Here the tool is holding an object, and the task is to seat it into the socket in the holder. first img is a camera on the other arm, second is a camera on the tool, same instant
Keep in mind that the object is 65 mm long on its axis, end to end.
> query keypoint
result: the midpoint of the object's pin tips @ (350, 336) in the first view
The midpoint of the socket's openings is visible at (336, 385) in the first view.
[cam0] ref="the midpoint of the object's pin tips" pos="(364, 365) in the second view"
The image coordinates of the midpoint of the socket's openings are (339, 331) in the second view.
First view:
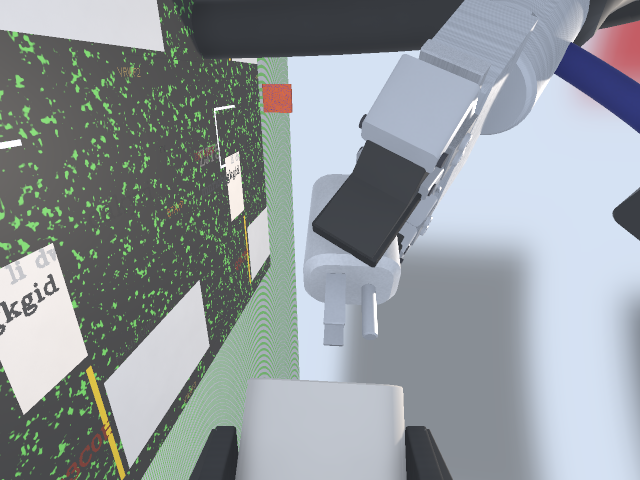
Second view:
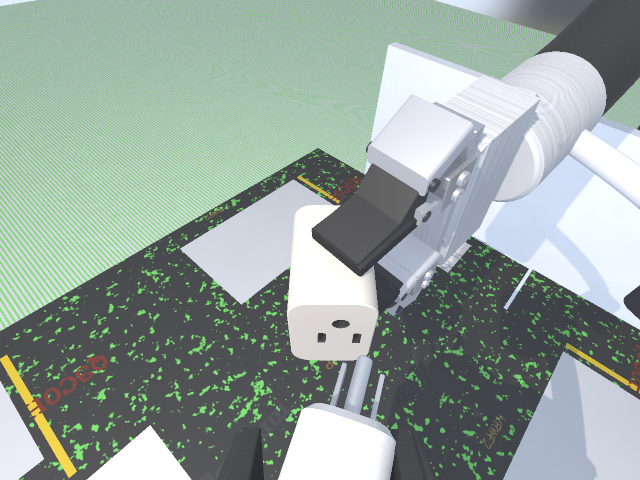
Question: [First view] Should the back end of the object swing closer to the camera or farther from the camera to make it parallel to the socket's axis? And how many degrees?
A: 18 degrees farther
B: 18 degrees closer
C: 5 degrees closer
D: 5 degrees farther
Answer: B
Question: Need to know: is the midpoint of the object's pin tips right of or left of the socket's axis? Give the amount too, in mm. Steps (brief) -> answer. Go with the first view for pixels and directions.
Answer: Tip at (350, 336), socket at (336, 385)
Gap along the axis ≈ 13.5 mm
Pushed straight in, it lands at (349, 383)
Its miss has a component of 13.2 px right
Scale that way ≈ 3.38 px/mm
Offset = 13.2 / 3.38 = 3.9 mm
So: 3.9 mm right
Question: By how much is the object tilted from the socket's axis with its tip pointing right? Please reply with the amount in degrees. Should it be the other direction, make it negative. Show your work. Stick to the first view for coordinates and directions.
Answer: Tip at (350, 336)
30 mm back along its center line: (350, 260)
If it were straight, that would be at (352, 246)
The difference has a component of 0.8 px left
At about 2.89 px/mm, that's 0.8 / 2.89 = 0.3 mm
Its back end leans asin(0.3 / 30) = 1° that way, so its tip points right
So: 1
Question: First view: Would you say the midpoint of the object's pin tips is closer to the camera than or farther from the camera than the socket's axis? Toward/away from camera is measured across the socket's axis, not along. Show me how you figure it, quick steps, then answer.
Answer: The first view: tip at (350, 336), socket at (336, 385)
The second view: tip at (364, 365), socket at (339, 331)
Let g be the gap along the axis, d the offset away from the first view's camera, and s the offset to the right in the first view
s ≈ 3.9 mm
In the first view it looks 14.0 mm out along the axis: 1.0 g - 0.08 d = 14.0
In the second view it looks 7.5 mm across the axis (right is positive): -1.0 d + 0.06 s = 7.5
Solving: g = 13.4 mm, d = -7.3 mm
So: Closer
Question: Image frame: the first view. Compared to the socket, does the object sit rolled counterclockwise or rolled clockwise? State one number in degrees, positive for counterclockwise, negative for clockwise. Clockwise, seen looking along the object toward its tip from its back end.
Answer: 2
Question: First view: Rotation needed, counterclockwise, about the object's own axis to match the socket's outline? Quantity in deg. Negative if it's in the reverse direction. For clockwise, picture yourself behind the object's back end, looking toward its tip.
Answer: -2
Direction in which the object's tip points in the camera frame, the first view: [-0.06, 0.73, -0.68]
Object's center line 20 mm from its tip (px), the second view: (347, 430)
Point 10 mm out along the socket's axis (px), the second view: (340, 359)
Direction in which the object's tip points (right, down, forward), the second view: [0.31, -0.74, 0.60]
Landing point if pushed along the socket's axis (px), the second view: (361, 327)
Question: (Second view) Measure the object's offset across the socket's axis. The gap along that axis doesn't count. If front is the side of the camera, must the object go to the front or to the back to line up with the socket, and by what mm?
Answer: To the back, 3.2 mm.
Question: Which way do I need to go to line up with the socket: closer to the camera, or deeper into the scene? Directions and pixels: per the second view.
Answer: Deeper into the scene.
